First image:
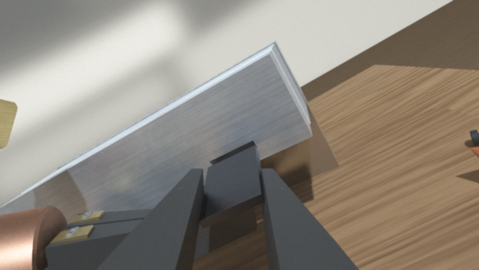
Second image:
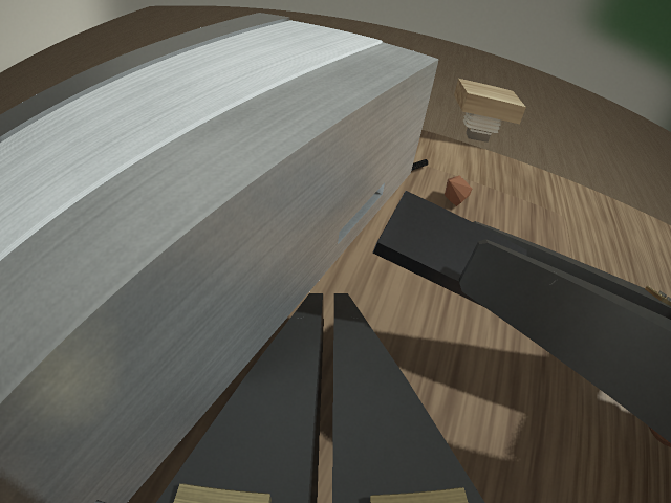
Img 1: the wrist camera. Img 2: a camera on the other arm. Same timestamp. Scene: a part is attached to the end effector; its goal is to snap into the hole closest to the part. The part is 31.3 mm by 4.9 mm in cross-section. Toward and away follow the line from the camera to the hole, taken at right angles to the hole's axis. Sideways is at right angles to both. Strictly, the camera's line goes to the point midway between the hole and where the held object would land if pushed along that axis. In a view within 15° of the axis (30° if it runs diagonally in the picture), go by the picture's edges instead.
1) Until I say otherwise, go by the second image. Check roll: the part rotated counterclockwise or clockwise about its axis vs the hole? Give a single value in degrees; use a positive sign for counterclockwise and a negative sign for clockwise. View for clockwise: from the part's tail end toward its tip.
-3
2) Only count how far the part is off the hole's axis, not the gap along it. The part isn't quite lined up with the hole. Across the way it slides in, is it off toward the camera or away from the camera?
away
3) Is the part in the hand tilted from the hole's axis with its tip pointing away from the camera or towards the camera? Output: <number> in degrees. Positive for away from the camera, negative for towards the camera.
-9
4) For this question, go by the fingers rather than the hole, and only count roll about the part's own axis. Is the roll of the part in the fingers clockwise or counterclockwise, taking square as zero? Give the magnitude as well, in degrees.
28° counterclockwise
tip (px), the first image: [233, 159]
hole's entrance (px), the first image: [232, 154]
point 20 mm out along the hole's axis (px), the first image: [226, 169]
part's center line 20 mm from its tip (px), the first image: [232, 177]
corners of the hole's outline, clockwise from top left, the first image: [209, 161], [253, 140], [257, 148], [213, 168]
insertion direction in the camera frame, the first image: [0.15, -0.35, 0.92]
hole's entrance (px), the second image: [363, 211]
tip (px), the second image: [390, 218]
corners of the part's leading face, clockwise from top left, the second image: [405, 190], [401, 200], [372, 253], [376, 241]
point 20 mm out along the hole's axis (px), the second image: [417, 236]
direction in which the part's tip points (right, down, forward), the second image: [-0.89, -0.43, 0.15]
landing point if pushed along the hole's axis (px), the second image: [365, 207]
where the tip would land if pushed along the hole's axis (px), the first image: [235, 153]
